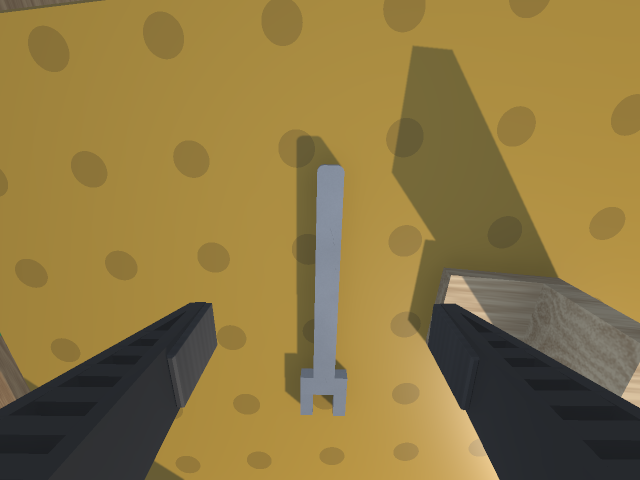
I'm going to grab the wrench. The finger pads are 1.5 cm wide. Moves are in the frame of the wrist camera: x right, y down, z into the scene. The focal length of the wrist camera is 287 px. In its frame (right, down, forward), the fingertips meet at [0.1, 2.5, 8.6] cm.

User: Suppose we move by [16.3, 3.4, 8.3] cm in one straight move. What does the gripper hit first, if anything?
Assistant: The stepped block
